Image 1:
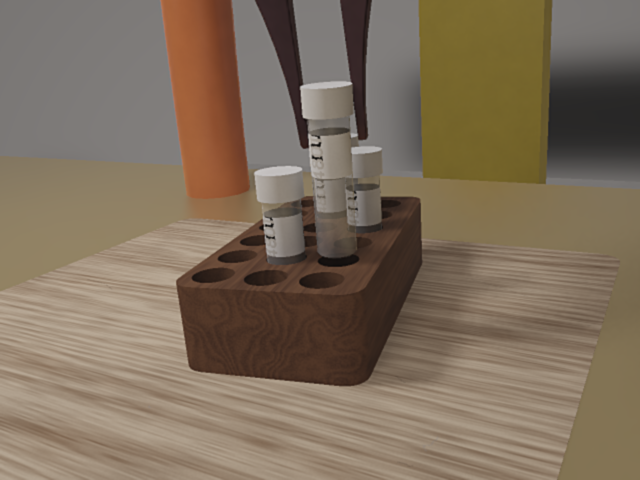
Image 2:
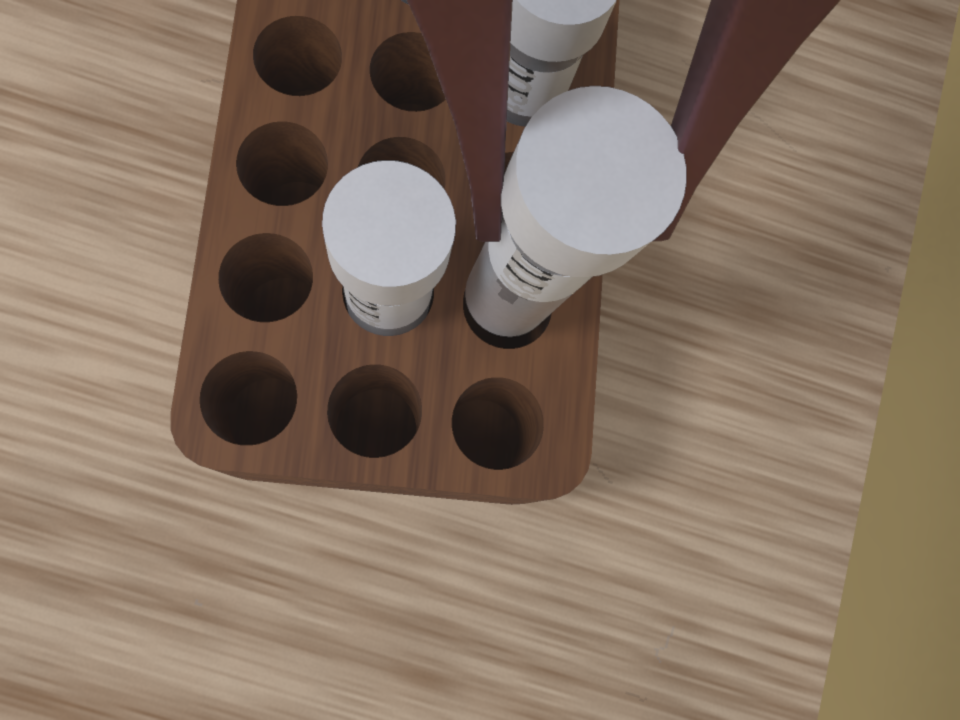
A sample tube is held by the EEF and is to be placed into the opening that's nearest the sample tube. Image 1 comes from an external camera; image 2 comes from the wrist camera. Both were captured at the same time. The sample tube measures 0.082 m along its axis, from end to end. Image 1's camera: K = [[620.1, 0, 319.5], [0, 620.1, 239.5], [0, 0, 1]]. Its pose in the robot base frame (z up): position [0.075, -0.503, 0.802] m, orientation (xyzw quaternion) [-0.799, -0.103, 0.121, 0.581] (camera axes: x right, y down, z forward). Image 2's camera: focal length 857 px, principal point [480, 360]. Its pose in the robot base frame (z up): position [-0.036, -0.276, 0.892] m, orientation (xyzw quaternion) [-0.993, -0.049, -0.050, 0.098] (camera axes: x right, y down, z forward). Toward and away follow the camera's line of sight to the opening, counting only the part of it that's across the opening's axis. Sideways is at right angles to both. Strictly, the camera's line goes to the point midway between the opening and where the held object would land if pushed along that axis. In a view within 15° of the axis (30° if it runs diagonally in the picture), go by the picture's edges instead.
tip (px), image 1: [337, 251]
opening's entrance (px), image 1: [338, 259]
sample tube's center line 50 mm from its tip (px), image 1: [330, 154]
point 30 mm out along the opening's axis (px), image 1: [334, 201]
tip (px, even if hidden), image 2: [507, 294]
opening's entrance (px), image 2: [507, 304]
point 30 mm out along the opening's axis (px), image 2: [528, 266]
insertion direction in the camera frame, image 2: [-0.11, 0.19, 0.98]
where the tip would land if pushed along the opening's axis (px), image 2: [505, 299]
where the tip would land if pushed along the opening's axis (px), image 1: [337, 259]
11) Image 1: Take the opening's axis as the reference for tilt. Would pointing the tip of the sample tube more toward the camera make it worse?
No
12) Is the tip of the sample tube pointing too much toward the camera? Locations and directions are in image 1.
No
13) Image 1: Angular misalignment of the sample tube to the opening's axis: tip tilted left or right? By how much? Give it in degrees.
0°
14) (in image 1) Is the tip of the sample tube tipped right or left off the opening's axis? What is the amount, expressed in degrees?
0°
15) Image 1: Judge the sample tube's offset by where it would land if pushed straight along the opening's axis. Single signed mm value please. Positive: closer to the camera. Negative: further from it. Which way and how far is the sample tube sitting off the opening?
-1
